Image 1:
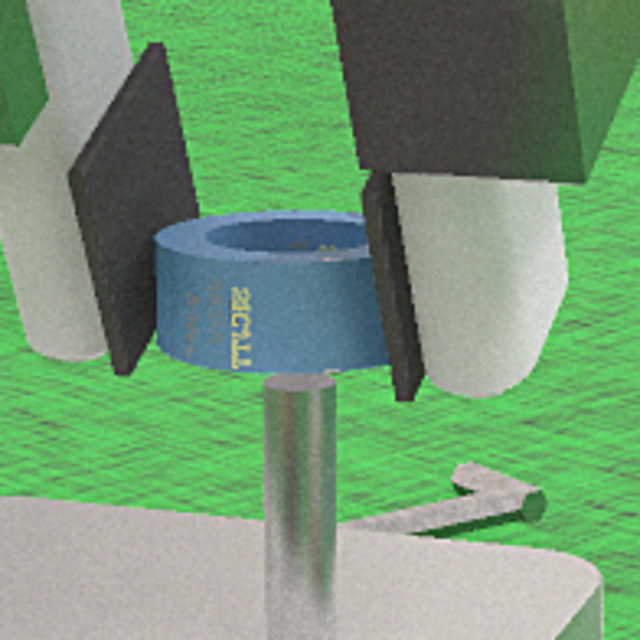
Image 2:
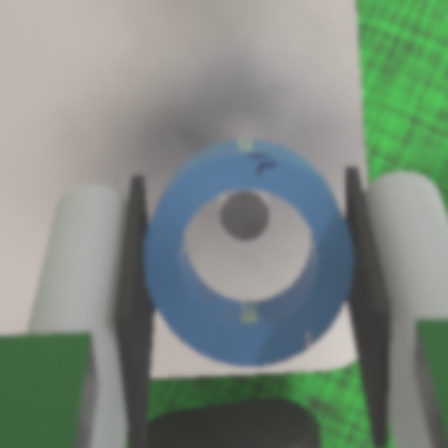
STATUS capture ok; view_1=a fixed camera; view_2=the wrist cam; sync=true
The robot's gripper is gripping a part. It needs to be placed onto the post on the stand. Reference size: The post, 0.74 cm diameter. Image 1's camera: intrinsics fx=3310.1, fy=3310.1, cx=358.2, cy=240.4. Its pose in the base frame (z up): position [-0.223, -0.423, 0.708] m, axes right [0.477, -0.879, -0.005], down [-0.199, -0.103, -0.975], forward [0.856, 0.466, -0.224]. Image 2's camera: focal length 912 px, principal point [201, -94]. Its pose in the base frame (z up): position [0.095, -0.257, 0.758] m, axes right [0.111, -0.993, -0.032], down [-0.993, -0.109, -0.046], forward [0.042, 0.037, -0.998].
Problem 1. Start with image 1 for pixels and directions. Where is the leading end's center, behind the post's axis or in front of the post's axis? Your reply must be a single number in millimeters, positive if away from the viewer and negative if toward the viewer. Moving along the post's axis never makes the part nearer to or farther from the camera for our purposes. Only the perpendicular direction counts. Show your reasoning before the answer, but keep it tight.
Image 1: leading end at [295, 343], post at [299, 381]
Image 2: leading end at [247, 236], post at [244, 215]
Let g be the gap along the axis, d the offset away from image 1's camera, and s the offset to the right in image 1
s ≈ -0.3 mm
In image 1 it looks 3.8 mm out along the axis: 0.96 g + 0.27 d = 3.8
In image 2 it looks 2.8 mm out along the axis: 0.28 g - 0.9 d - 0.33 s = 2.8
Solving: g = 4.4 mm, d = -1.6 mm
So: -1.6
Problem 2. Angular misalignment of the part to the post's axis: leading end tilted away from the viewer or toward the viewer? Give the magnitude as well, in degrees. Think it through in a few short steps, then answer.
If it were straight, the part would be seen about 75° from end-on
It's seen about 77° from end-on
Its tail end leans 77 - 75 = 2° away from the viewer, so its leading end points toward the viewer
So: toward, 2°
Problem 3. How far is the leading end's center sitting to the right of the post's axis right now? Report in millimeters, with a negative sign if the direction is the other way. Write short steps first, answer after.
Leading end at [295, 343], post at [299, 381]
Gap along the axis ≈ 4.4 mm
Pushed straight on, it lands at [295, 385]
Its miss has a component of 3.2 px to the left
Scale that way ≈ 9.97 px/mm
Offset = 3.2 / 9.97 = 0.3 mm
So: -0.3
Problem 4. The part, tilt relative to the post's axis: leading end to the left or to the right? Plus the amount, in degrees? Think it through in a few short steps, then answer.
Leading end at [295, 343]
10 mm back along its center line: [294, 245]
If it were straight, that would be at [294, 245]
The difference has a component of 0.0 px to the left
At about 10.08 px/mm, that's 0.0 / 10.08 = 0.0 mm
Its tail end leans asin(0.0 / 10) = 0° that way
So: 0°
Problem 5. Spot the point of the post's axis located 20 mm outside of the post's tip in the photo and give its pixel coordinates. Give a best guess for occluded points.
[297, 187]
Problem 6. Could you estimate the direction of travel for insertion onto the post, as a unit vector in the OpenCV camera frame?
[0.00, 0.97, 0.22]
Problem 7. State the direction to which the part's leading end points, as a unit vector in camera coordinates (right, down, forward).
[0.01, 0.98, 0.19]
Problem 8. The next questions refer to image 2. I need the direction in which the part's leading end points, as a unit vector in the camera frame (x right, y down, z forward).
[0.05, 0.08, 1.00]
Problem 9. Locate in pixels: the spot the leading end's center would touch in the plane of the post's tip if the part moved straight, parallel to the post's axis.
[247, 227]
